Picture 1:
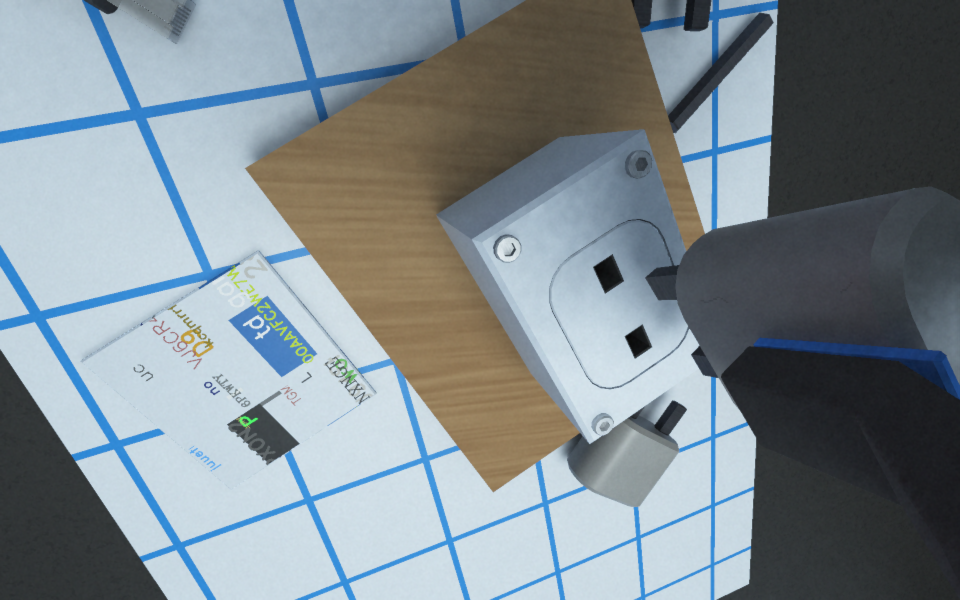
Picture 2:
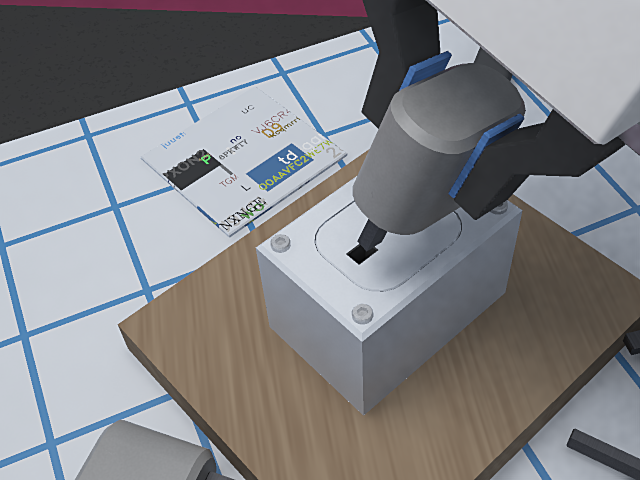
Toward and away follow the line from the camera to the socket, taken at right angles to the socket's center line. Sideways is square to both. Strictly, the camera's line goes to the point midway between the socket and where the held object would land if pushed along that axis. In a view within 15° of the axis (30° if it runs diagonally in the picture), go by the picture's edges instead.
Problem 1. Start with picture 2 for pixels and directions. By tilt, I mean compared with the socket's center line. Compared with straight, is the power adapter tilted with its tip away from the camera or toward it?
It's tilted with its tip toward the camera.
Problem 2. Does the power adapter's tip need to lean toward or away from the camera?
It needs to lean away from the camera.
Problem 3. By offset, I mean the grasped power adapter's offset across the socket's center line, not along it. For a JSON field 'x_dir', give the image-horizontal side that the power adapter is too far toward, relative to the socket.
right
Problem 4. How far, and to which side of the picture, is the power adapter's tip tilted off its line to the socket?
18.4° to the left
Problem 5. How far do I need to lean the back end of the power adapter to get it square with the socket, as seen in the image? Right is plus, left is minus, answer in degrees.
-18.4°
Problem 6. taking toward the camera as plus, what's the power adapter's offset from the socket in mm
+7.2 mm
